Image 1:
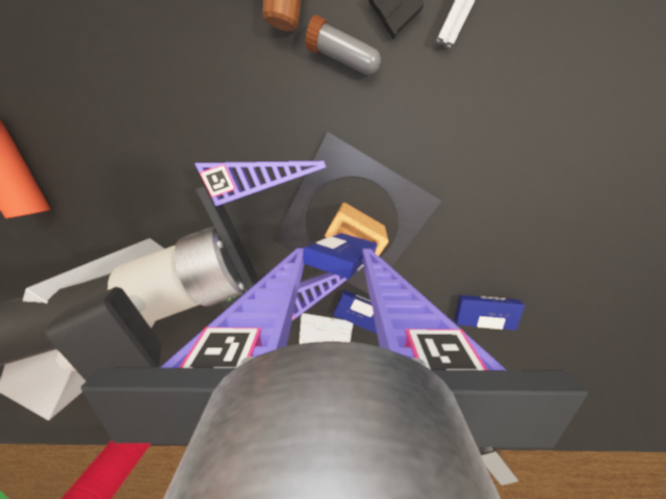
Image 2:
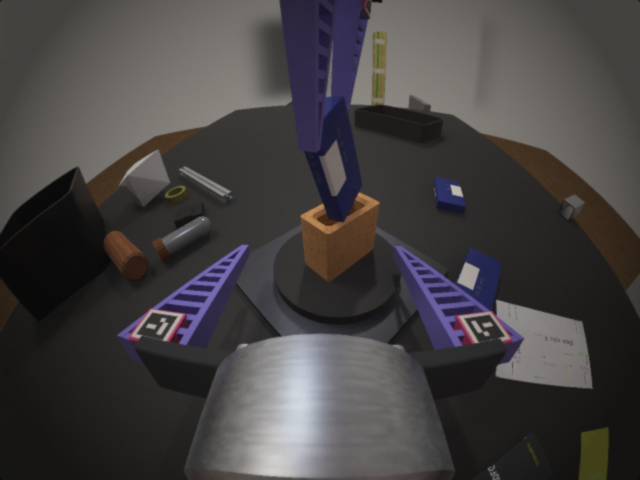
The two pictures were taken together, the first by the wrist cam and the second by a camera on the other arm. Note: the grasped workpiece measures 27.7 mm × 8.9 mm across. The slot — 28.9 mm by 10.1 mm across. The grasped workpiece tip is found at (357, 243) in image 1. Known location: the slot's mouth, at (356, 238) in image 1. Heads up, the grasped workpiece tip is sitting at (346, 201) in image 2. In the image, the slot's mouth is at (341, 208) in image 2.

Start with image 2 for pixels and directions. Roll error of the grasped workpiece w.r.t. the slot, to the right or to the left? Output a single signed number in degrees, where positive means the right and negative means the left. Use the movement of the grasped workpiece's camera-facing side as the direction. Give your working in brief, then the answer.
Across its leading end, its midline runs from (338, 200) to (354, 202)
Matched to the slot, that would run from (340, 198) to (352, 204)
So it's rolled about 20° to the right
Answer: 20
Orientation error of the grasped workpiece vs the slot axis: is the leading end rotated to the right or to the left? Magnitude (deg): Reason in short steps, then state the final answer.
Leading end at (346, 201)
30 mm back along its center line: (333, 154)
If it were straight, that would be at (347, 146)
The difference has a component of 13.6 px to the left
At about 2.25 px/mm, that's 13.6 / 2.25 = 6.0 mm
Its rear end leans asin(6.0 / 30) = 12° that way, so its leading end points to the right
Answer: 12° right
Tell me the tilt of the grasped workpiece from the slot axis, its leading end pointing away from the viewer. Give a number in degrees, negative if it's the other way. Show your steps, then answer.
If it were straight, the grasped workpiece would be seen about 58° from end-on
It's seen about 45° from end-on
Its rear end leans 58 - 45 = 13° toward the viewer, so its leading end points away from the viewer
Answer: 13
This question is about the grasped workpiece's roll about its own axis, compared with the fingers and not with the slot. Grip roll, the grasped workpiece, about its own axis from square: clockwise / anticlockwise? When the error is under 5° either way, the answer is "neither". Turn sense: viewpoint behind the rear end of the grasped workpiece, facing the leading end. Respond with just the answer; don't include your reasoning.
Clockwise
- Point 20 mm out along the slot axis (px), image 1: (355, 249)
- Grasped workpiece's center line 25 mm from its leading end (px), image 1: (344, 251)
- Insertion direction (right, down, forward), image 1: [0.13, -0.35, 0.93]
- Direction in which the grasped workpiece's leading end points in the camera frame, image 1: [0.40, -0.18, 0.90]
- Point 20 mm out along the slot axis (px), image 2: (342, 174)
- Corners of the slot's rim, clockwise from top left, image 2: (314, 216), (352, 195), (366, 202), (328, 224)
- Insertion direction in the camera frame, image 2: [0.03, 0.76, 0.65]
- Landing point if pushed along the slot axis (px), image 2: (346, 208)
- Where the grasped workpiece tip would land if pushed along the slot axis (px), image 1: (357, 241)
